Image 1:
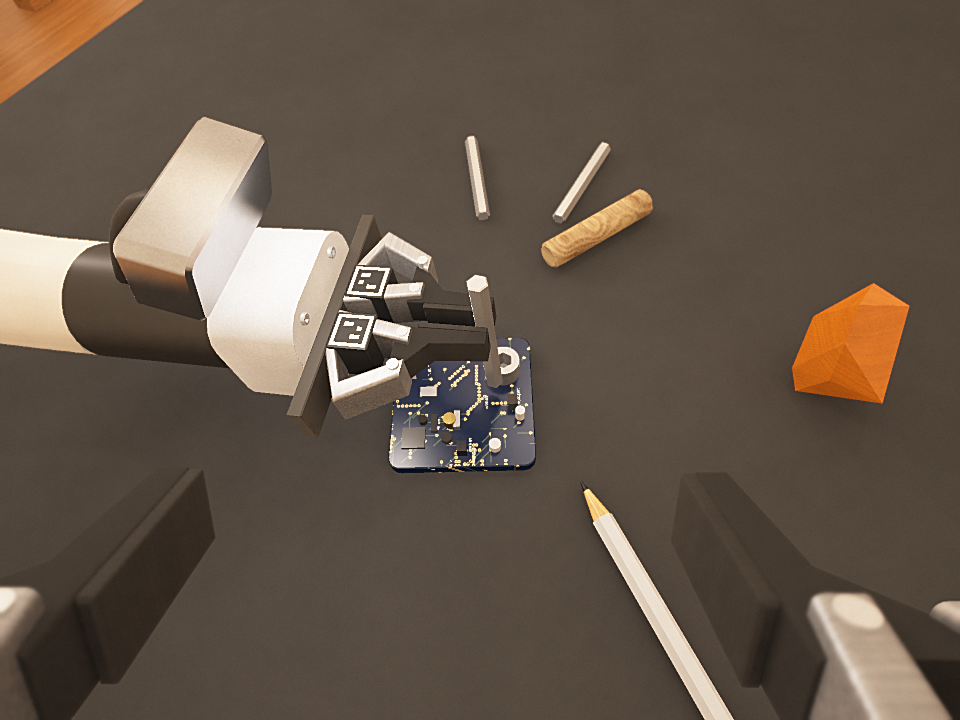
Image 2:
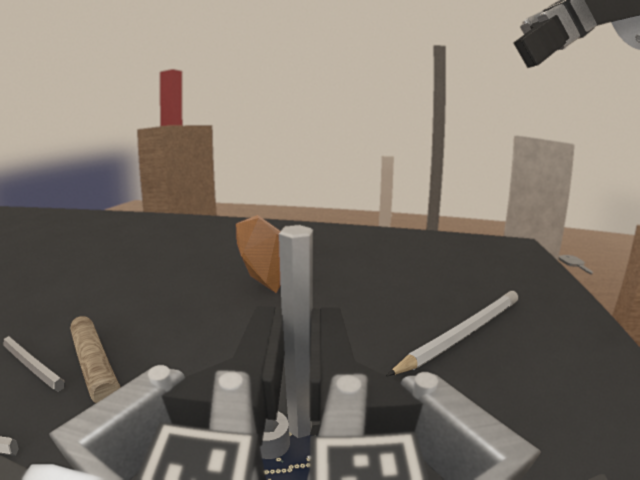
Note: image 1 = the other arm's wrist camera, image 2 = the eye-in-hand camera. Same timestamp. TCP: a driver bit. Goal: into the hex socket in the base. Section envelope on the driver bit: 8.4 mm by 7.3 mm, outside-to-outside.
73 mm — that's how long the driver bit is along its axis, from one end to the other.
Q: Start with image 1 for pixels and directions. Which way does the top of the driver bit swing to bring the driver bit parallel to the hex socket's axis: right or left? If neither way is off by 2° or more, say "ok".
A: right

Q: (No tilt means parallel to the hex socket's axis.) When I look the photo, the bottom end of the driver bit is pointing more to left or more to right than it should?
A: right
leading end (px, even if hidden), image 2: (300, 429)
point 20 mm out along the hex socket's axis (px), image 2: (261, 383)
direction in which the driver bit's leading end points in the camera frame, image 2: [-0.01, 0.94, 0.35]
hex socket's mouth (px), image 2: (266, 424)

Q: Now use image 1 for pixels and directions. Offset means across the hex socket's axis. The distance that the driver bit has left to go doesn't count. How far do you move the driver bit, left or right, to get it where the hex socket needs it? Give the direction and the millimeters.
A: 4.7 mm right

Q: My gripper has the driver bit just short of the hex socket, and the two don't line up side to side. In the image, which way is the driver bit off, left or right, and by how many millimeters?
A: Left, 4.7 mm
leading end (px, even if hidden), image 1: (494, 381)
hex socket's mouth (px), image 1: (503, 360)

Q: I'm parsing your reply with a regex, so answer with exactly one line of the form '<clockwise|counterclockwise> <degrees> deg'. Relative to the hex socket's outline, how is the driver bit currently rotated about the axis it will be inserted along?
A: counterclockwise 11 deg

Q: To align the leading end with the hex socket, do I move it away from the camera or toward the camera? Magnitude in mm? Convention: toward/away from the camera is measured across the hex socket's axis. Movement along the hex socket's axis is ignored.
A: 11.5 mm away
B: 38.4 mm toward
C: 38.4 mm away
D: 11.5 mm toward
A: A
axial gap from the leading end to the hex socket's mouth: 0.3 mm
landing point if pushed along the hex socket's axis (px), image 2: (300, 430)
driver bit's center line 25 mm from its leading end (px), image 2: (299, 380)
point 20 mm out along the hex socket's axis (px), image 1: (502, 336)
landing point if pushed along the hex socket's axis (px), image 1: (494, 381)

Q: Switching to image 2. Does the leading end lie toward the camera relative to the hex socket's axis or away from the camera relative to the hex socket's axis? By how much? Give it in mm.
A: toward, 4.0 mm
